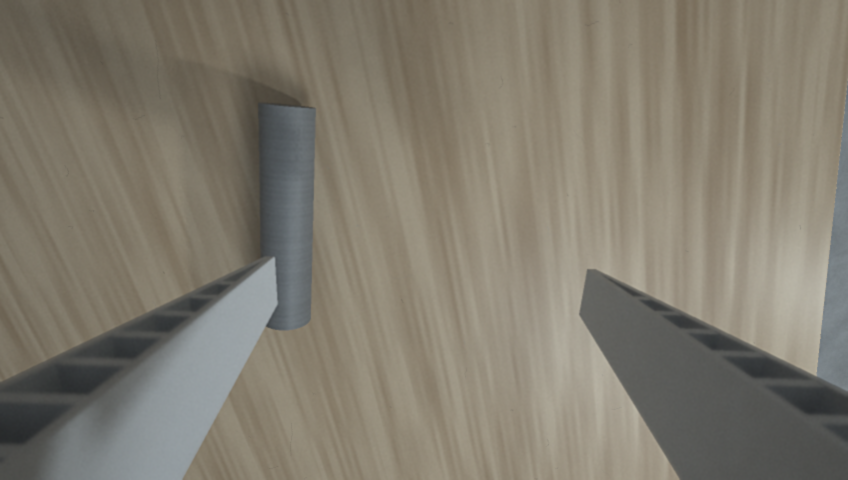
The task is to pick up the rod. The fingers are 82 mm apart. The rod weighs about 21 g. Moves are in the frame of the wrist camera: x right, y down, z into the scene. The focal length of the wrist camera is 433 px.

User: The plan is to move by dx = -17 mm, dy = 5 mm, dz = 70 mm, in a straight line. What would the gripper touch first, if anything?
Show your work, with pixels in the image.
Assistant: Path of the gripper's tip: [431, 286] to [389, 281]
Height above the table: 60 mm to -5 mm
After 46 mm, a finger hits the rod at [281, 261].
Answer: The rod

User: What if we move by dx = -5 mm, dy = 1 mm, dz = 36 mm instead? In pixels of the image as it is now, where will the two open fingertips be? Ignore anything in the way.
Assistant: [296, 273] and [531, 282]

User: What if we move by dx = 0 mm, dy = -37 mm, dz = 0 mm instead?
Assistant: [276, 141] and [582, 156]
